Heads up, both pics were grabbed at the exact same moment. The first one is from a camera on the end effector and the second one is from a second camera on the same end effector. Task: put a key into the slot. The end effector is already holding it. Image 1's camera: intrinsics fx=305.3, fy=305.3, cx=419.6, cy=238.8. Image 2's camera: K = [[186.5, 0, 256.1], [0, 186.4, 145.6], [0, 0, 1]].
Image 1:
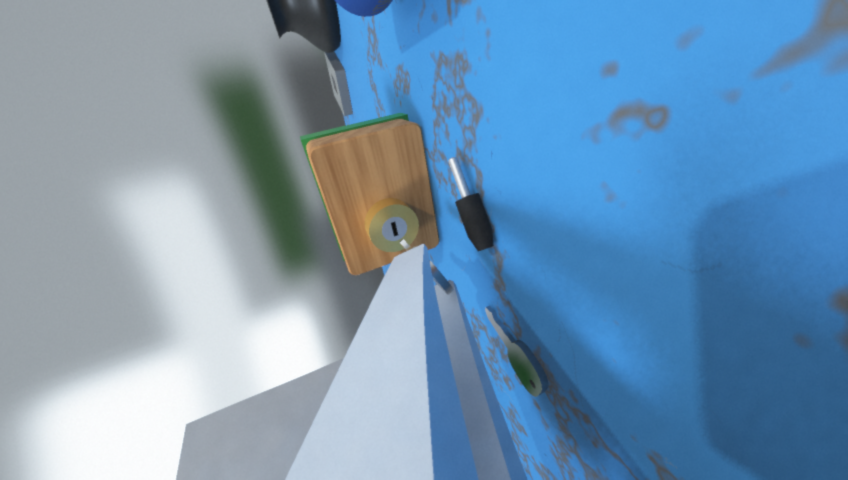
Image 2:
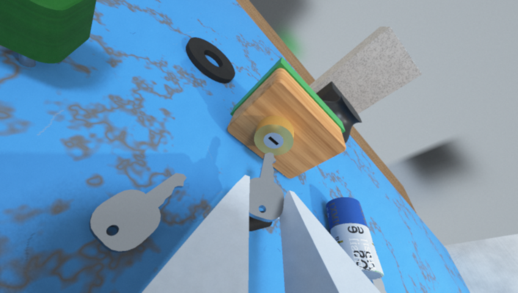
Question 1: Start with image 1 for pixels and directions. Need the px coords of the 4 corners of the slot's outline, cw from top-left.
(390, 222), (395, 221), (398, 235), (394, 236)
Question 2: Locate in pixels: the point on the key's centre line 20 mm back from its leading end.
(418, 258)
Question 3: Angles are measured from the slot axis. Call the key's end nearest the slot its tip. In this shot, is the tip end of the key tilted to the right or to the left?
It's tilted to the left.
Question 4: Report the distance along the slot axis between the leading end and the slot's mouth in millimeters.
15.3 mm
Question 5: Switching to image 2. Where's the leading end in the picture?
(271, 153)
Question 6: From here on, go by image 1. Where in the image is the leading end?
(402, 242)
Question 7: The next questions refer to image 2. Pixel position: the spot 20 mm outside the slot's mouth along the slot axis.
(270, 160)
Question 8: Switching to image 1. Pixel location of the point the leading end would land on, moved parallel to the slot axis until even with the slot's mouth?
(393, 230)
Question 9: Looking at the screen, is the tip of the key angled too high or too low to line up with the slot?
Too low
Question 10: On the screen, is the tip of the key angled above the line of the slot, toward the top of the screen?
No
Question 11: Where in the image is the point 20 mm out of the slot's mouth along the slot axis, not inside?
(406, 244)
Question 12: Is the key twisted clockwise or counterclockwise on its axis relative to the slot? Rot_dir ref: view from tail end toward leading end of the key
Counterclockwise
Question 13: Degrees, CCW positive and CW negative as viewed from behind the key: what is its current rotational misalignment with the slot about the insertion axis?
23°
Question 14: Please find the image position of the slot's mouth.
(394, 229)
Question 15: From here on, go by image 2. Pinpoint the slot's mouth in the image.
(273, 140)
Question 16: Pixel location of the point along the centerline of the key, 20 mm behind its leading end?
(266, 178)
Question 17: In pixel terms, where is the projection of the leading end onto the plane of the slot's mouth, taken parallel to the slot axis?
(273, 139)
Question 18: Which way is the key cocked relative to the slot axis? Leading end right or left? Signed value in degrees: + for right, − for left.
1
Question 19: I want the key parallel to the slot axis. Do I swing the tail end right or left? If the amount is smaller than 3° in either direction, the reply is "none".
none
